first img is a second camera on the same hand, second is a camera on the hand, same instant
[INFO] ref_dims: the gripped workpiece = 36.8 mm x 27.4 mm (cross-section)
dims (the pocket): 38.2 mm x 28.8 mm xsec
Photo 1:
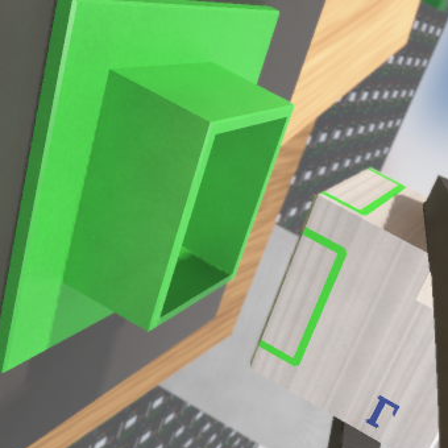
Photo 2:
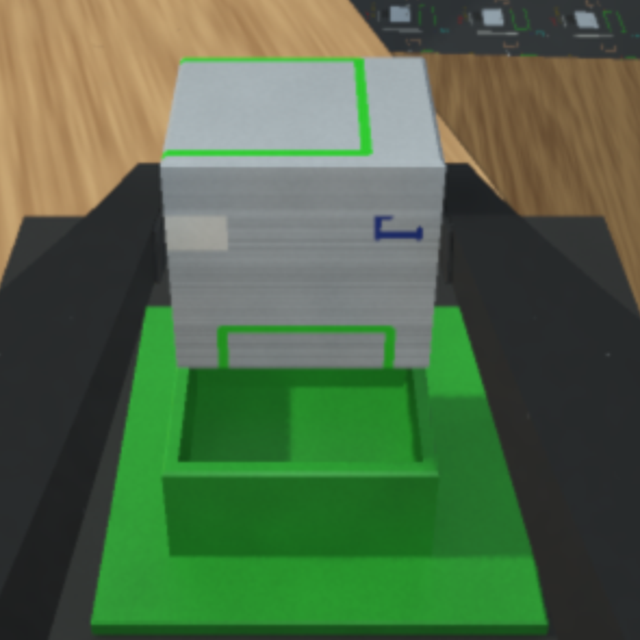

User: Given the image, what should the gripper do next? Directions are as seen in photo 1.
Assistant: It's lined up and straight, so push it straight in.
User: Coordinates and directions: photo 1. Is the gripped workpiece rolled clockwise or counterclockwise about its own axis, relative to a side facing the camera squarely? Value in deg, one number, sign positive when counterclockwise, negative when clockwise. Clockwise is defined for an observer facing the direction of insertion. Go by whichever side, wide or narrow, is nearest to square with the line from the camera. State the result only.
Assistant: 26
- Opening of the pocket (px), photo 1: [225, 214]
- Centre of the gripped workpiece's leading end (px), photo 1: [309, 263]
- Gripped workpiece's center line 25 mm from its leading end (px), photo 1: [422, 325]
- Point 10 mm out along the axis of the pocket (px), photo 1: [268, 238]
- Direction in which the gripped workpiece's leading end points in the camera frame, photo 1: [-0.87, -0.48, 0.12]
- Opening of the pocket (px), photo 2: [300, 390]
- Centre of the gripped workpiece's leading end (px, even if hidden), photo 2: [302, 305]
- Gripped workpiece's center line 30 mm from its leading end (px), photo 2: [302, 149]
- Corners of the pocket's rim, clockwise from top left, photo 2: [193, 328], [407, 328], [423, 461], [177, 461]
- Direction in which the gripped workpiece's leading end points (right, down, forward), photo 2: [0.00, 0.86, 0.52]
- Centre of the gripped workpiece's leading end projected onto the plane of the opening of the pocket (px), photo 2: [302, 392]
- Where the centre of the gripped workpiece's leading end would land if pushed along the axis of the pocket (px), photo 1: [223, 216]
